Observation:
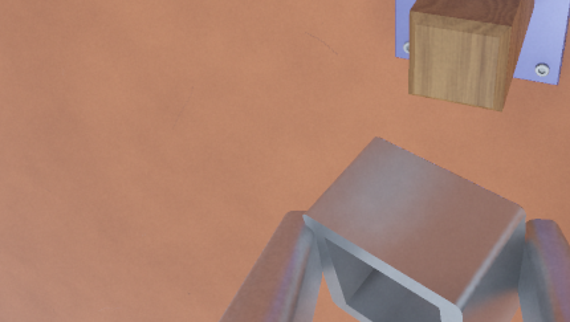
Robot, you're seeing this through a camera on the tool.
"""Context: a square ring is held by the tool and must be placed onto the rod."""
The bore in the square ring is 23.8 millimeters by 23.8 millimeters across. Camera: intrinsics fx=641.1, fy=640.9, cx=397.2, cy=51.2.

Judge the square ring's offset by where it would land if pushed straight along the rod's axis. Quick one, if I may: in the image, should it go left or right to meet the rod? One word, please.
left
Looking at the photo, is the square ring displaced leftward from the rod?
No
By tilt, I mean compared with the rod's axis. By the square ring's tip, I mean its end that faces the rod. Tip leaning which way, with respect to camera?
Toward the camera.
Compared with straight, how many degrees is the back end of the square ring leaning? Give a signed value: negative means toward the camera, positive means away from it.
+16°
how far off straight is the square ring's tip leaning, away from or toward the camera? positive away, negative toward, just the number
-16°
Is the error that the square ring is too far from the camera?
Yes
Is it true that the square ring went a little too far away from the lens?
Yes
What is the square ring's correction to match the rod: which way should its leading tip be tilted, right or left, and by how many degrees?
Left, 15 degrees
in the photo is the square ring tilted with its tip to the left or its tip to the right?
right
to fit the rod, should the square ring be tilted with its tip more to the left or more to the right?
left
